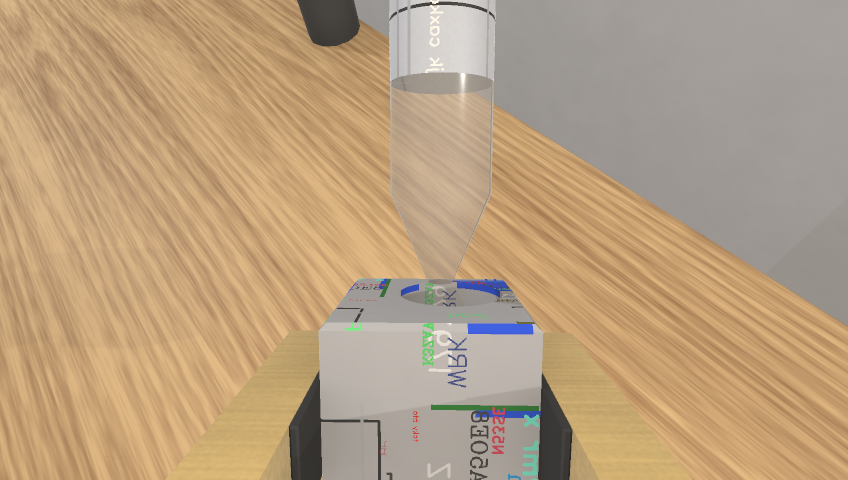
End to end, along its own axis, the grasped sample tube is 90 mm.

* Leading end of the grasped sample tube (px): (440, 281)
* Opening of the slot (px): (450, 292)
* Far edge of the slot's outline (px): (450, 281)
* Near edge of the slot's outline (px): (451, 306)
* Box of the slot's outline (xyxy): [399, 281, 502, 306]
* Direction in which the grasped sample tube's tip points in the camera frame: [0.00, 0.99, 0.12]
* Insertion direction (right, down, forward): [0.00, 0.99, 0.12]
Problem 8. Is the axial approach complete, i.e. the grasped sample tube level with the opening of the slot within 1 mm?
No
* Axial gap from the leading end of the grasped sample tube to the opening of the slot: 3 mm
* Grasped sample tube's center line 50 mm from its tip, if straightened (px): (441, 57)
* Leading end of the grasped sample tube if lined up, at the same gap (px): (450, 280)
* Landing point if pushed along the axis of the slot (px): (440, 293)
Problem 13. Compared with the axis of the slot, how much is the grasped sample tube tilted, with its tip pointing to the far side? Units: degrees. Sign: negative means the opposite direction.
0
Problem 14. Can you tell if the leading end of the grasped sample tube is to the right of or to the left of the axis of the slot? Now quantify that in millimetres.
Left, 2 mm
